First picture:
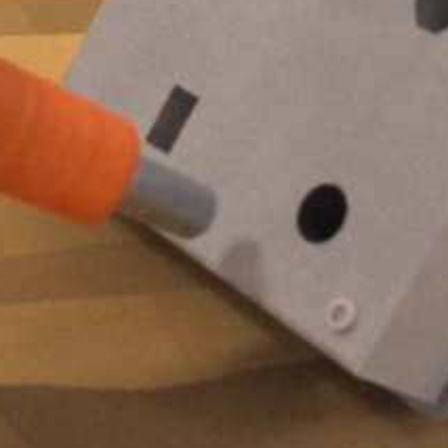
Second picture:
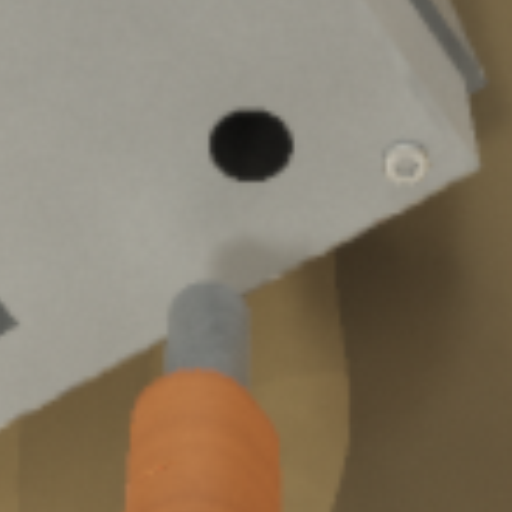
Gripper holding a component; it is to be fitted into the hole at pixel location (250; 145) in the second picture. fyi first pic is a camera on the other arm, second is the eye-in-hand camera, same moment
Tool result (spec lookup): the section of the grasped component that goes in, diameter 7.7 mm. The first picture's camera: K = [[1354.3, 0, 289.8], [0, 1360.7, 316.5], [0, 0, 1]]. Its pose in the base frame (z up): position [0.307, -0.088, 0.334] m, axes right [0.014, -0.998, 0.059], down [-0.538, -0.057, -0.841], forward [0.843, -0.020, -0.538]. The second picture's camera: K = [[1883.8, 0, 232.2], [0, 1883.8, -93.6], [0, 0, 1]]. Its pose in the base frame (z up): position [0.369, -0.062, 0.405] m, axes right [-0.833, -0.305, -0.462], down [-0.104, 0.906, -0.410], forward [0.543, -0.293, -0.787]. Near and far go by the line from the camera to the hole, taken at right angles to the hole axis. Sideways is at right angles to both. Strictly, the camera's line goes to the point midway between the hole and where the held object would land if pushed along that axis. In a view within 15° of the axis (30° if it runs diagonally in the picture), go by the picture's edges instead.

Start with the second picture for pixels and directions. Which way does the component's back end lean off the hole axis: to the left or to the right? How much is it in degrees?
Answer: 1 degree right
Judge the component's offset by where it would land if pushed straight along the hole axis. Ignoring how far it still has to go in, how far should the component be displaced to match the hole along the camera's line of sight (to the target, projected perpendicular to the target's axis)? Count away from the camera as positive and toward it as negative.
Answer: -12.2 mm
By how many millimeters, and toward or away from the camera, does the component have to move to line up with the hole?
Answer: 12.2 mm toward the camera.
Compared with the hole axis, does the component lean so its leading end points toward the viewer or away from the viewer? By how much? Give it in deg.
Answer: 0 degrees
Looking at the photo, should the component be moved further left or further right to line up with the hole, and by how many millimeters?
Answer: Further right, 3.4 mm
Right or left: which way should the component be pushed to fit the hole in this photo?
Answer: It should be pushed to the right.
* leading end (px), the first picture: x=195, y=212
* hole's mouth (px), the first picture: x=321, y=213
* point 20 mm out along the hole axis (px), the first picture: x=225, y=164
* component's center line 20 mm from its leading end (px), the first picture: x=86, y=164
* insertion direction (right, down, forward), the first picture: [0.60, 0.24, 0.76]
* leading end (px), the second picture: x=208, y=313
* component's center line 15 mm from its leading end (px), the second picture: x=206, y=413
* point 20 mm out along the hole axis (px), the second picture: x=248, y=260
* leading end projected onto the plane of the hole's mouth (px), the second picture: x=211, y=250
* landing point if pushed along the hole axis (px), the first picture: x=246, y=235
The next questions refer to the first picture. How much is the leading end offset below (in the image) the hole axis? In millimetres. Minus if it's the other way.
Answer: 7.0
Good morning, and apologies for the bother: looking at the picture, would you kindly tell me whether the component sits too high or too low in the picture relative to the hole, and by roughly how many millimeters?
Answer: Too low, by 7.0 mm
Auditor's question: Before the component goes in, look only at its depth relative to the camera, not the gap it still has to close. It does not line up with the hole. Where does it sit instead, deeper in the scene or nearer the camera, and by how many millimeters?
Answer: Deeper in the scene, 10.6 mm
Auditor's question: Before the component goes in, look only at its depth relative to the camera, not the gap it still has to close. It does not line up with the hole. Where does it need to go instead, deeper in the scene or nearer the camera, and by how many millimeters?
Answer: Nearer the camera, 10.6 mm
